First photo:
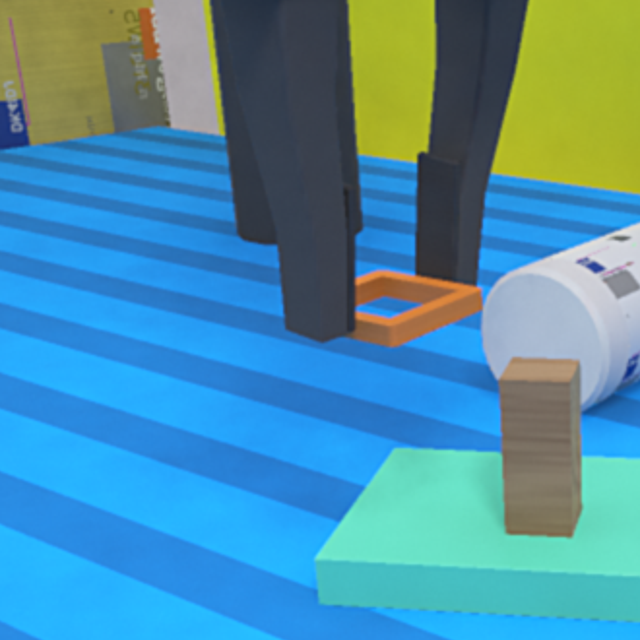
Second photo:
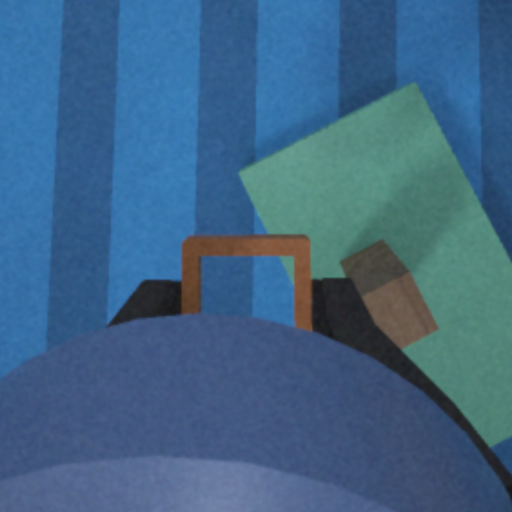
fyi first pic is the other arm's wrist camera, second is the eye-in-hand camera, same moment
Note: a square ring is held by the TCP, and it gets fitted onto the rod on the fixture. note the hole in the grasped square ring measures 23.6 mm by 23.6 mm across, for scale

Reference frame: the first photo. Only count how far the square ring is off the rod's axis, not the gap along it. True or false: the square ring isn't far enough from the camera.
True
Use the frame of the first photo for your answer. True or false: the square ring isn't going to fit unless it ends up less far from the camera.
False
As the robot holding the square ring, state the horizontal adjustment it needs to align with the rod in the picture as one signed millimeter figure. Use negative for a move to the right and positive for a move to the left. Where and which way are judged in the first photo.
-36 mm
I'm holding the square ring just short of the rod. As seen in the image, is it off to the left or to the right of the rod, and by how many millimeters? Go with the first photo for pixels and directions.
To the left, 36 mm
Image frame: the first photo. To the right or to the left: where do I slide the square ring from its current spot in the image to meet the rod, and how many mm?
To the right, 36 mm
